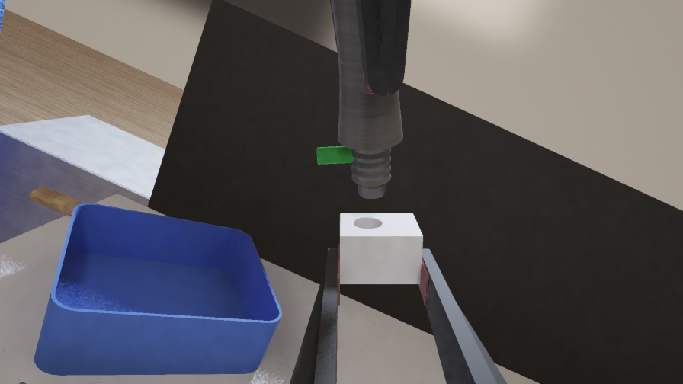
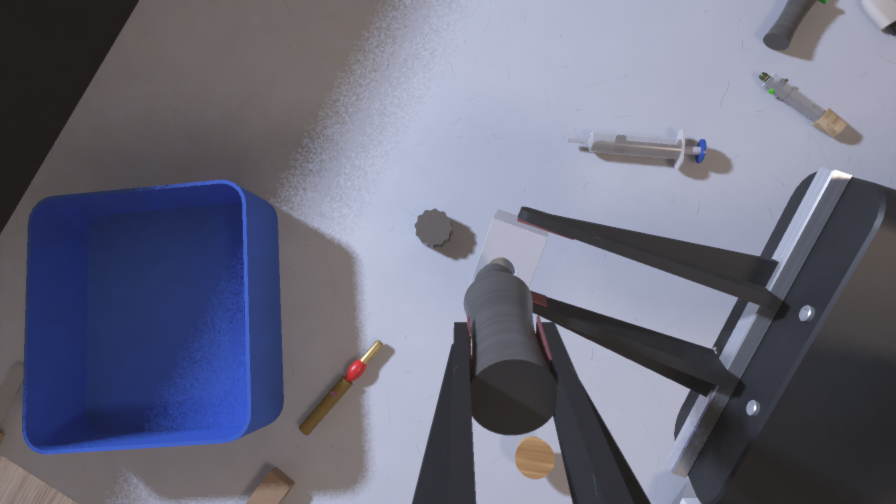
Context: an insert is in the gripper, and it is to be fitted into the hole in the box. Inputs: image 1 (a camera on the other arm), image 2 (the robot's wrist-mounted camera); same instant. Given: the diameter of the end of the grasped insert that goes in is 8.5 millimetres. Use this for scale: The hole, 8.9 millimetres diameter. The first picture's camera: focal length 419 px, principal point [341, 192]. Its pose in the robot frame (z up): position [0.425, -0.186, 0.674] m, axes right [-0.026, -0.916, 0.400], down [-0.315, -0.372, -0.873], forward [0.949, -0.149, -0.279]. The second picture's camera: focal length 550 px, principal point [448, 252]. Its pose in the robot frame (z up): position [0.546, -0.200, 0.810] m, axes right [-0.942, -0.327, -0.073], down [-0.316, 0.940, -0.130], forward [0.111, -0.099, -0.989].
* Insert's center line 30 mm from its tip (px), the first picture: [369, 99]
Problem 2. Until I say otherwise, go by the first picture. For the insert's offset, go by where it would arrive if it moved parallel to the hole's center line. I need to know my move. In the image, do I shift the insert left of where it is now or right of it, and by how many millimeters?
Left of it, 1 mm
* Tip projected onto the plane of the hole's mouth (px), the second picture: [497, 266]
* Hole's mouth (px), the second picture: [501, 271]
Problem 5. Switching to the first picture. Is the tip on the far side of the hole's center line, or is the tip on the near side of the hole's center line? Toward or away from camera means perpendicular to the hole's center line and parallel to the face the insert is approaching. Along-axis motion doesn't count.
Far side
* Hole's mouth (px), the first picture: [367, 222]
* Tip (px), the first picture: [371, 192]
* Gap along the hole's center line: 10 mm
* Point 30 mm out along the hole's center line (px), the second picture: [489, 303]
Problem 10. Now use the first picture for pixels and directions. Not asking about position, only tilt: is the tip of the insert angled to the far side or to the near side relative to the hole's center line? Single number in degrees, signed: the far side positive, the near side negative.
+12.6
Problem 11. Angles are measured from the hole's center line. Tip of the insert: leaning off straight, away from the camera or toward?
Away
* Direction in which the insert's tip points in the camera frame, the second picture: [0.01, -0.38, 0.93]
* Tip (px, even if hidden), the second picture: [493, 274]
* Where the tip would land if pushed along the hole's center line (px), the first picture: [371, 220]
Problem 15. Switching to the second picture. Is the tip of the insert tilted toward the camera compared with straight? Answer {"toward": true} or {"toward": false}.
{"toward": true}
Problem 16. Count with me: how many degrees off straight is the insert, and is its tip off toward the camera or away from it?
3.2 degrees, toward the camera.
